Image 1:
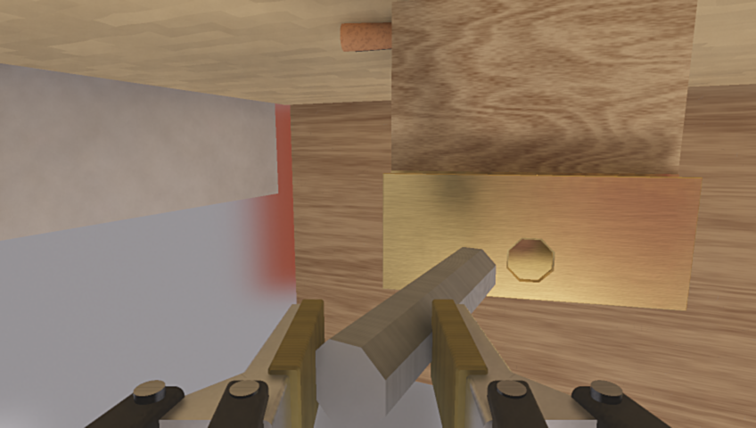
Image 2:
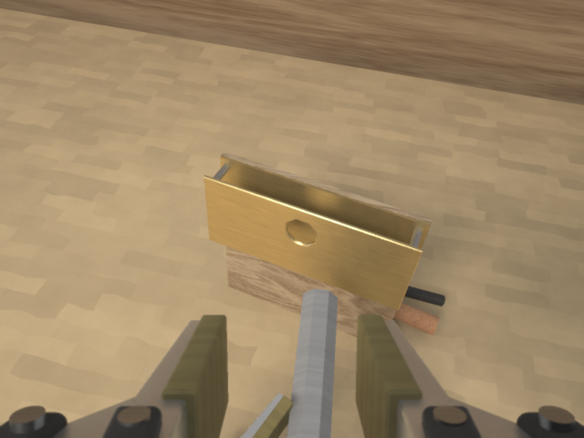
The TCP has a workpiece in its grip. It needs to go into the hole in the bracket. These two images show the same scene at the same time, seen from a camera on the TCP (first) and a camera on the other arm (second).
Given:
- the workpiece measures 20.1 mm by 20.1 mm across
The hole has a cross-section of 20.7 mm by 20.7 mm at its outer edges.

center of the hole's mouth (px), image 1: (530, 260)
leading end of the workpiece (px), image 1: (471, 271)
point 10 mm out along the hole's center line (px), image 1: (533, 265)
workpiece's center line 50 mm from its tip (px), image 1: (424, 313)
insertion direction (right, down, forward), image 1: [0.22, -0.16, 0.96]
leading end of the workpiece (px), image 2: (319, 299)
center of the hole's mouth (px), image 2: (300, 233)
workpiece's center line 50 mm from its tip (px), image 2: (313, 380)
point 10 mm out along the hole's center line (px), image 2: (295, 243)
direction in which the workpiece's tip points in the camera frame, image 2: [0.11, -0.71, 0.70]
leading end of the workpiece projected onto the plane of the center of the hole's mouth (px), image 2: (341, 252)
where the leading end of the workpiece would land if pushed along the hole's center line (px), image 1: (471, 248)
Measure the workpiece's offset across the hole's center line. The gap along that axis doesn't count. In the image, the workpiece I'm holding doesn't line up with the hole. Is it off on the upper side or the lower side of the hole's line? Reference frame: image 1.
upper
